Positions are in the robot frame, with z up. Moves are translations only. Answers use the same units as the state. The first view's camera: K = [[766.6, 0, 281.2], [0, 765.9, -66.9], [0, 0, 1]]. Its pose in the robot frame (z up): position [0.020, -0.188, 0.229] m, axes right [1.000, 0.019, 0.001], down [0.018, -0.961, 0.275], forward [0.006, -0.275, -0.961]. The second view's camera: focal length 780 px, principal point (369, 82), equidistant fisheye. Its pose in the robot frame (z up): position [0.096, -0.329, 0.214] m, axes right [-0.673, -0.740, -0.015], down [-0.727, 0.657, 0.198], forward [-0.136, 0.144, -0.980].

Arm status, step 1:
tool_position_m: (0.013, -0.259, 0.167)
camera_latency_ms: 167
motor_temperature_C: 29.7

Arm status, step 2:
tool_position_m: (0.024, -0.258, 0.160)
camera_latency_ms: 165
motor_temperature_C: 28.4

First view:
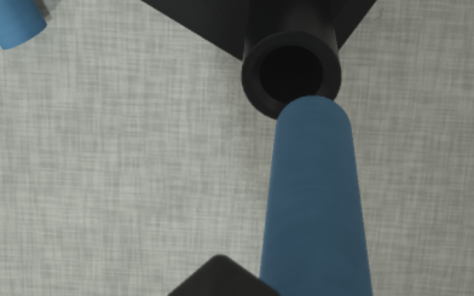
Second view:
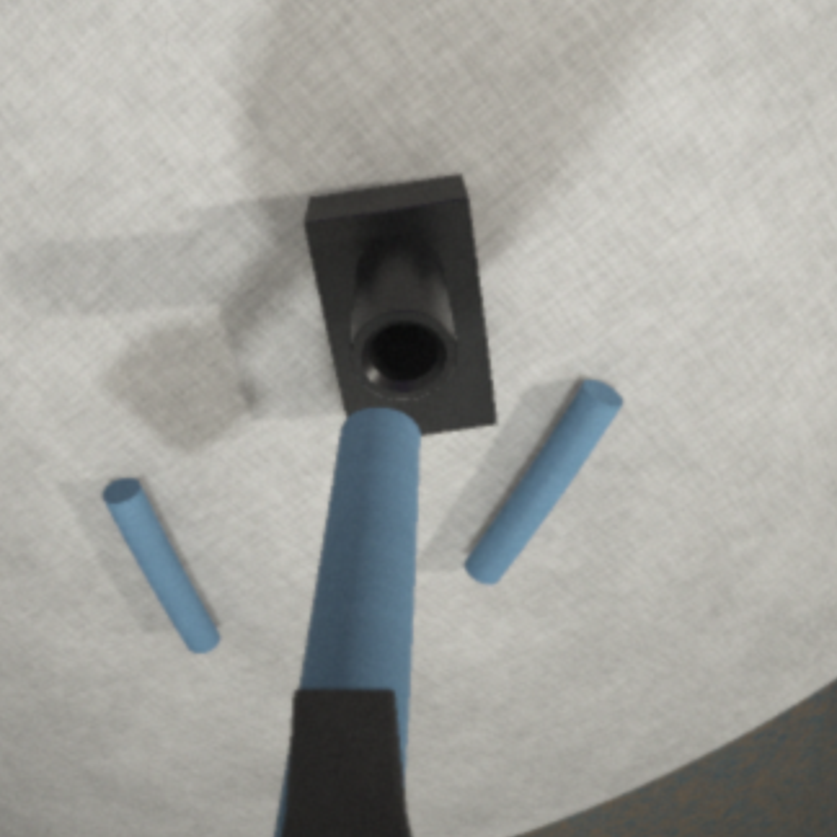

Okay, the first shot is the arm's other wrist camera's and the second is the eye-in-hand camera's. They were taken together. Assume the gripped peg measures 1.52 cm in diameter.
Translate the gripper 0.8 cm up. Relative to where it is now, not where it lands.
(0.000, 0.000, 0.008)
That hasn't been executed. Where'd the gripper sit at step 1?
(0.013, -0.259, 0.167)
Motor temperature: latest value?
28.4 C
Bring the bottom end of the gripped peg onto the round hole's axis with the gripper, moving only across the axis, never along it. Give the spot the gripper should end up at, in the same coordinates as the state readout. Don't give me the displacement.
(0.020, -0.261, 0.160)
